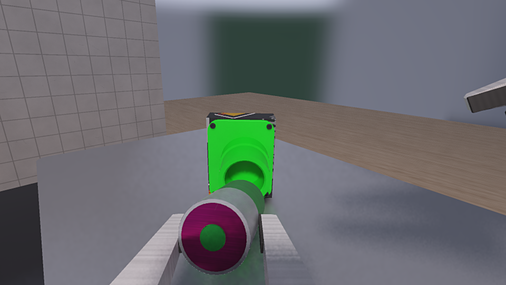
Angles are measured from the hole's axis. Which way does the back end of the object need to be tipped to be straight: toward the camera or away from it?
The back end needs to be tipped away from the camera.
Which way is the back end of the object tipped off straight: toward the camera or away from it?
The back end is tipped toward the camera.
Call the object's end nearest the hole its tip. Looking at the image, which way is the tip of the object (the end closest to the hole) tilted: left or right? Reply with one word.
right
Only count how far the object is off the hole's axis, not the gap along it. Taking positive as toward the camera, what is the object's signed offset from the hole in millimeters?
+2 mm
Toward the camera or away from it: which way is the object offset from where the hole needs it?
Toward
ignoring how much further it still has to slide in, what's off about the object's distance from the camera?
it's too close
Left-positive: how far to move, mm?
-2 mm
